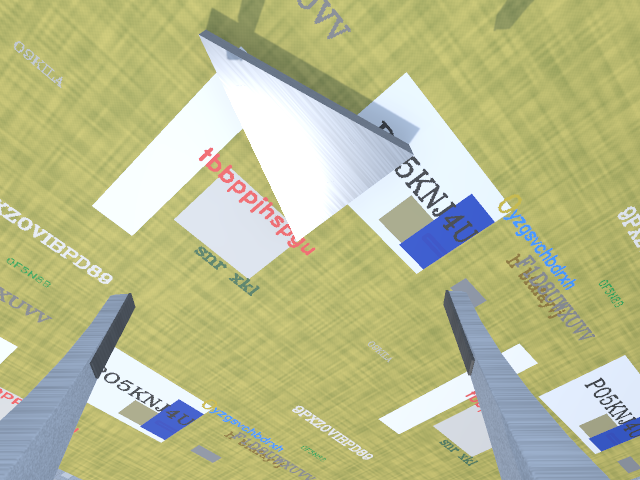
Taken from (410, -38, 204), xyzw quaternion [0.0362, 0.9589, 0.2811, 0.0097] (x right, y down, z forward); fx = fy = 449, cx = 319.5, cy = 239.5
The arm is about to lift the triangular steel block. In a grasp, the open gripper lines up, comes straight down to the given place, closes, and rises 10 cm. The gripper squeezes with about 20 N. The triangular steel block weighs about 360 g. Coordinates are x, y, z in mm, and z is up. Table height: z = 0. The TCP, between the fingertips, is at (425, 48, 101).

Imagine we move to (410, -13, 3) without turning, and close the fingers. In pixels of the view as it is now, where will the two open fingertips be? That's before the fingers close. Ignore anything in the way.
(209, 24) and (437, 21)

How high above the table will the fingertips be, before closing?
3 mm

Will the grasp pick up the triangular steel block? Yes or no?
No

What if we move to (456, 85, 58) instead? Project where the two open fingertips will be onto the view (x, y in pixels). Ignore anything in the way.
(122, 305) and (340, 303)

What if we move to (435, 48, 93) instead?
(113, 284) and (407, 281)
